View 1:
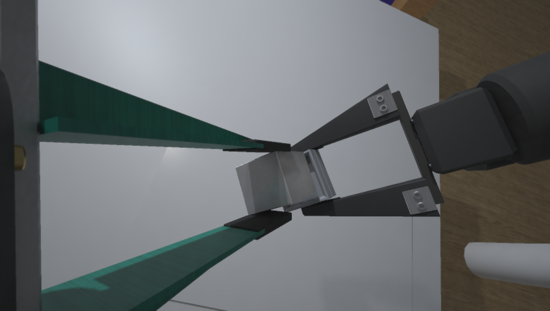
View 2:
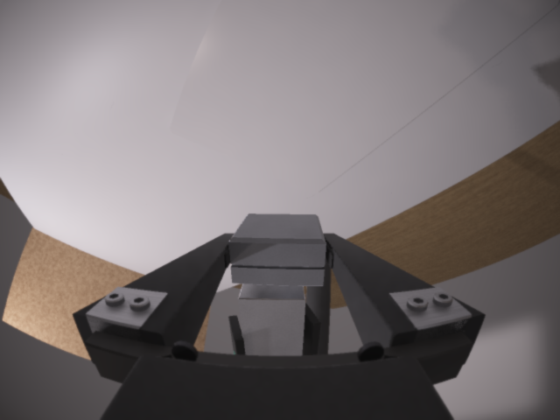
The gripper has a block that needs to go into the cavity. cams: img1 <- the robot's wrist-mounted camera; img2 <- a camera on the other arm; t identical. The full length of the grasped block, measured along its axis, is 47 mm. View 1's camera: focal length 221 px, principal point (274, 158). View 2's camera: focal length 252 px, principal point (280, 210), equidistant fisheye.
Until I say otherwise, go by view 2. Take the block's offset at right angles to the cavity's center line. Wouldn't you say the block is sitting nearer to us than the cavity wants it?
Yes

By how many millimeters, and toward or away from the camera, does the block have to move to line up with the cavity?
1 mm away from the camera.

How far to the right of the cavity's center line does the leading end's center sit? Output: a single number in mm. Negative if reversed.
-4

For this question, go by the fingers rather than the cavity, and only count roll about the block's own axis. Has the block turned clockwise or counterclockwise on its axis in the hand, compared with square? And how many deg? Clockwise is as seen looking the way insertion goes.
18.4° counterclockwise

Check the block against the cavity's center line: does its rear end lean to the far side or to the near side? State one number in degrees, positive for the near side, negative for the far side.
0.7
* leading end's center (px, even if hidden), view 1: (291, 178)
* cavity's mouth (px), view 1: (296, 182)
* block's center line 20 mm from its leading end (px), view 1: (280, 180)
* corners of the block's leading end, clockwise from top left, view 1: (269, 165), (303, 152), (316, 192), (280, 202)
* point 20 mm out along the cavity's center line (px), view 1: (286, 184)
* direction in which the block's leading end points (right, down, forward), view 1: [0.49, -0.01, 0.87]
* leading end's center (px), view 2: (272, 282)
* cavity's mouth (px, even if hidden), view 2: (280, 265)
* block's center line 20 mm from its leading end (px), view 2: (273, 310)
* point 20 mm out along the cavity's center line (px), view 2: (280, 294)
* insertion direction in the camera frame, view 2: [0.00, -0.97, -0.25]
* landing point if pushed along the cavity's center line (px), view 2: (272, 266)
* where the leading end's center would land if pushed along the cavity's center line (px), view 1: (296, 177)
